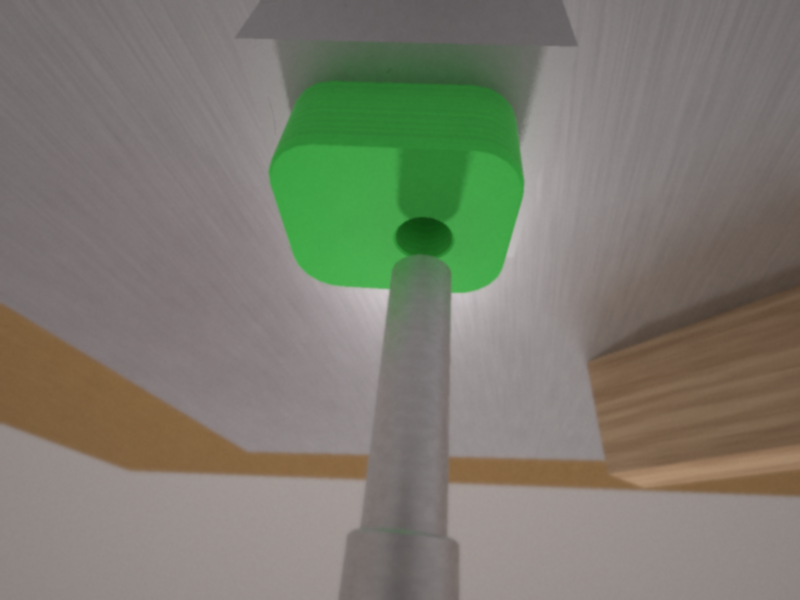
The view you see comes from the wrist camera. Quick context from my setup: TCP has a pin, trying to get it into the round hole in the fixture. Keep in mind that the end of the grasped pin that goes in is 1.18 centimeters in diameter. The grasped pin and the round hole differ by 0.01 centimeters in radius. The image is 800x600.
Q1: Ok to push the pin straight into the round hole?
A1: Yes. It's lined up and straight, so guide it straight in.
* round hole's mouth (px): (423, 239)
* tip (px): (421, 274)
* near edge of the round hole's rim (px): (425, 218)
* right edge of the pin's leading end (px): (451, 276)
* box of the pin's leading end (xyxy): [391, 254, 451, 292]
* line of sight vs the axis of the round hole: 46°
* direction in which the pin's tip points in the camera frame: [0.08, -0.81, 0.58]
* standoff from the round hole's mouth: 9.6 mm
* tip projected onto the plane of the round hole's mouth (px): (423, 239)
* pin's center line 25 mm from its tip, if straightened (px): (412, 394)
